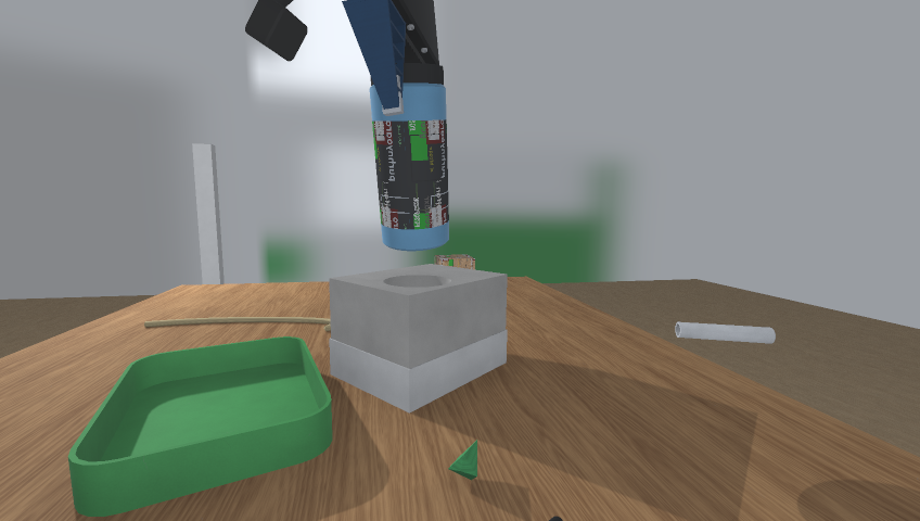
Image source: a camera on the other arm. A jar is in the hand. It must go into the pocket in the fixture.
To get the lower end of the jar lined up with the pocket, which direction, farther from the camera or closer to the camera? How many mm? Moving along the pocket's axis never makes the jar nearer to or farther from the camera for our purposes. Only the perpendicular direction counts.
Unclear from this view: probably between 2.0 mm closer and 19.0 mm farther. I'd look again from closer, or from another side.
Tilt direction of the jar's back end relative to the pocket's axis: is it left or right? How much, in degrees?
3° left
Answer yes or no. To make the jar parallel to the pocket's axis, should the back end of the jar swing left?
no
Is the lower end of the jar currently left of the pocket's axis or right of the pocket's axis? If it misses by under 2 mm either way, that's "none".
none
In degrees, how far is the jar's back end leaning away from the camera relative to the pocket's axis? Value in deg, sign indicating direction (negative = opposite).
-13
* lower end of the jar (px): (416, 241)
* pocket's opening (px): (417, 280)
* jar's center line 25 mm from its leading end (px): (414, 211)
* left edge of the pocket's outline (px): (383, 280)
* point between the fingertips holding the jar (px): (409, 127)
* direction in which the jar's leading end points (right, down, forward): [0.01, 0.94, 0.35]
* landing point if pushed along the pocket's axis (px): (416, 280)
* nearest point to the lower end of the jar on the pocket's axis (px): (417, 240)
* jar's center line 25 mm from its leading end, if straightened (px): (416, 210)
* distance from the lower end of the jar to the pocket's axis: 1.3 mm
